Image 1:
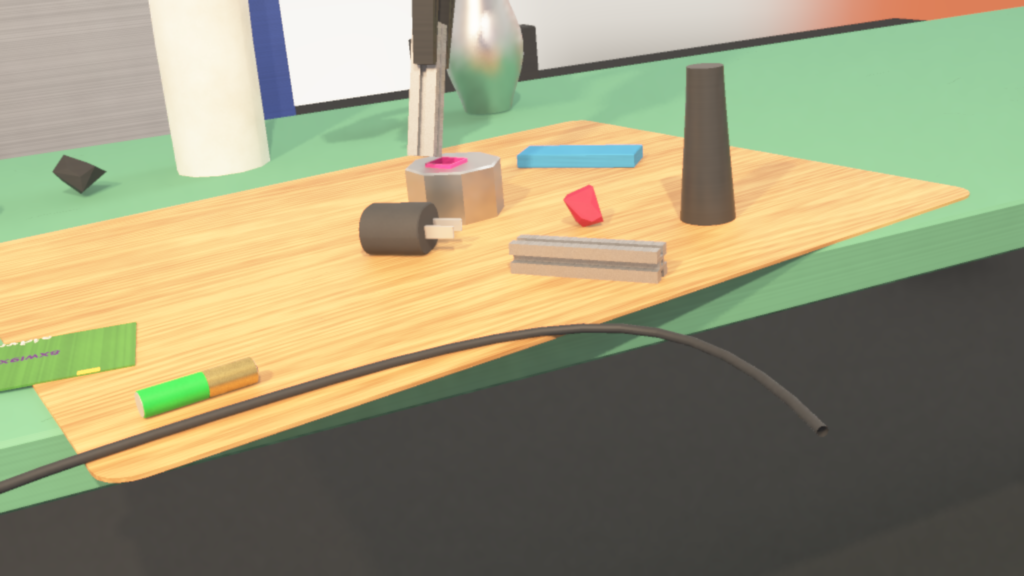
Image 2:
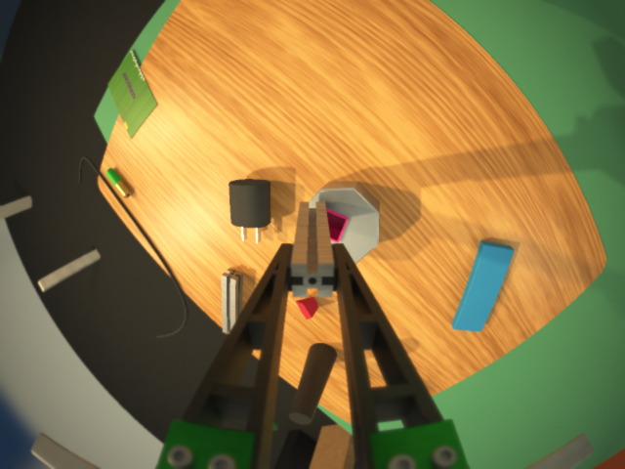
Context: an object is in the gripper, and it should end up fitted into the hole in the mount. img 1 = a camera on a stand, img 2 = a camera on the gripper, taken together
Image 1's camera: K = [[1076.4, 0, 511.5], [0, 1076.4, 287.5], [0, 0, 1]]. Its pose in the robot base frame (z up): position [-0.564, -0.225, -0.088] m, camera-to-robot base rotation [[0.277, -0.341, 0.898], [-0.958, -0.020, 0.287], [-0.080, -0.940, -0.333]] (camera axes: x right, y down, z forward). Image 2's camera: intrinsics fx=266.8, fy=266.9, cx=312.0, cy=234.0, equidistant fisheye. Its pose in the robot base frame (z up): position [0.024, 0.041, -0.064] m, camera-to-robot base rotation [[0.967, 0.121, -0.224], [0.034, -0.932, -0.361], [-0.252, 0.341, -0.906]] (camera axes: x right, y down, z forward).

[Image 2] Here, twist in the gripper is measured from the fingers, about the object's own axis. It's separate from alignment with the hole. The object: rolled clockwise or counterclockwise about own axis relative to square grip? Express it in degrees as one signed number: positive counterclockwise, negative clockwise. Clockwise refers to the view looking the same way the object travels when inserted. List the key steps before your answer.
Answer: Across its leading end, its midline runs from (300, 213) to (324, 213)
Square in the fingers, that would run from (300, 213) to (324, 213)
So it's rolled about 0°
=> 0
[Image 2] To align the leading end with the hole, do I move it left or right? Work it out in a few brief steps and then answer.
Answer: Leading end at (312, 213), hole at (330, 225)
Gap along the axis ≈ 5.2 mm
Pushed straight in, it lands at (314, 211)
Its miss has a component of 15.8 px left
Scale that way ≈ 1.56 px/mm
Offset = 15.8 / 1.56 = 10.1 mm
=> Right
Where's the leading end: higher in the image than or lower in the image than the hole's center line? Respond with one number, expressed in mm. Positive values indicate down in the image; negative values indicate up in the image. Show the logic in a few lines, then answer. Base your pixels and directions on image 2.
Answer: Leading end at (312, 213), hole at (330, 225)
Gap along the axis ≈ 5.2 mm
Pushed straight in, it lands at (314, 211)
Its miss has a component of 13.4 px up in the image
Scale that way ≈ 1.52 px/mm
Offset = 13.4 / 1.52 = 8.8 mm
=> -8.8
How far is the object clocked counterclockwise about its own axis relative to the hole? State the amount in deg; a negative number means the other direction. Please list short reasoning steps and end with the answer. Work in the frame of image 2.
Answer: Across its leading end, its midline runs from (300, 213) to (324, 213)
Matched to the hole, that would run from (300, 209) to (324, 216)
So it's rolled about 18° counterclockwise
=> +18
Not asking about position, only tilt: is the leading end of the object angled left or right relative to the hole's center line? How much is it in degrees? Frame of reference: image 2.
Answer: Left, 15°
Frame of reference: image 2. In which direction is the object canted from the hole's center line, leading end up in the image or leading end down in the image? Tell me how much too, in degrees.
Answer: Up, 4°
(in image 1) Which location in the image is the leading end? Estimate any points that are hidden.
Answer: (424, 156)
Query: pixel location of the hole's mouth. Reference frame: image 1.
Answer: (446, 160)
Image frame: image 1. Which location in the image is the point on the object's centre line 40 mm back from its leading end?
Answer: (427, 83)
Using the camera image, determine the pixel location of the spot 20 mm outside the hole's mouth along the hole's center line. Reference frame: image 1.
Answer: (442, 125)
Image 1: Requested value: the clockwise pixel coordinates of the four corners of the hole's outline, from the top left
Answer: (426, 163), (443, 156), (465, 158), (449, 164)
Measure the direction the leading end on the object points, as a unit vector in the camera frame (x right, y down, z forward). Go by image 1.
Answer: [-0.05, 0.99, 0.11]
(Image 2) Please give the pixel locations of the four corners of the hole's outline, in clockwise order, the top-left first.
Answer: (322, 209), (346, 219), (337, 241), (314, 231)
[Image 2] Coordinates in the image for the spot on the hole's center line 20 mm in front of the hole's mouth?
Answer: (323, 236)
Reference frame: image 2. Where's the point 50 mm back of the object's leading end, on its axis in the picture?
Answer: (312, 252)
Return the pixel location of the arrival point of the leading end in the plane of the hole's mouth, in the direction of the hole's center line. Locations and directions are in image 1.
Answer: (425, 165)
